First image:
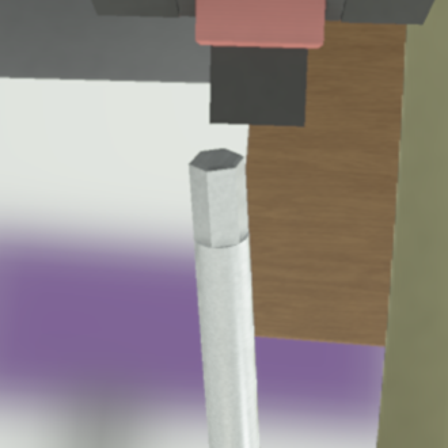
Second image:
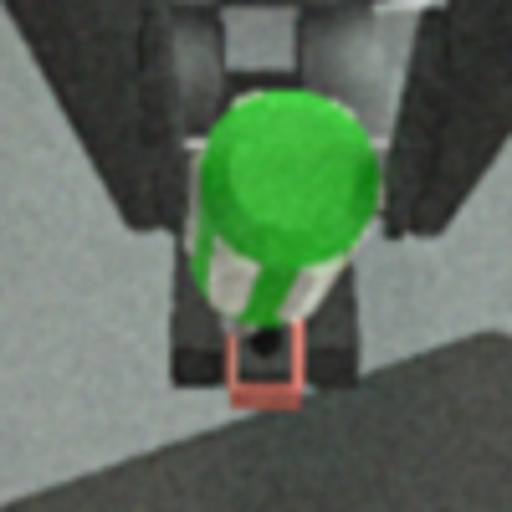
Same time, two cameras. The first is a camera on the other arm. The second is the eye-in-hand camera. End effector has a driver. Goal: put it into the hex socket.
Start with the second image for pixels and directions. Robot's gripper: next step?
Tilt the driver's back end 4 deg left and 8 deg farther from the camera, pivoting on its tip. Turn it 17 deg clockwise, as seen from its back end. Shift the driver 4.5 mm right and 1.8 mm closer to the camera. Then push it straight in.
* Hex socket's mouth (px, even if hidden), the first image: (257, 113)
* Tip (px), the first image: (216, 157)
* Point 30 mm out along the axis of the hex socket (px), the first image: (250, 352)
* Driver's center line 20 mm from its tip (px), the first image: (225, 307)
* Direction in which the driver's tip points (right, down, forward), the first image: [-0.04, -0.94, -0.34]
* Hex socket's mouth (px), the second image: (265, 339)
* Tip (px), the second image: (239, 322)
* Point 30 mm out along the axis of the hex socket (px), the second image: (266, 285)
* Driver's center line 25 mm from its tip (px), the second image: (248, 296)
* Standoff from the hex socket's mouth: 4.9 mm
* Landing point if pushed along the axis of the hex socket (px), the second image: (239, 330)
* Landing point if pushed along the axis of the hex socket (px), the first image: (217, 115)
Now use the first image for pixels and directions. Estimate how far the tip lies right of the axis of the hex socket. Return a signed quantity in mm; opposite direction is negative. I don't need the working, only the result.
-4.6
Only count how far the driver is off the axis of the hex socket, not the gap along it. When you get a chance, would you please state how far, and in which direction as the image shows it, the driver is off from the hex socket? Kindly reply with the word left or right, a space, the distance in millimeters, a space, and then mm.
left 4.6 mm
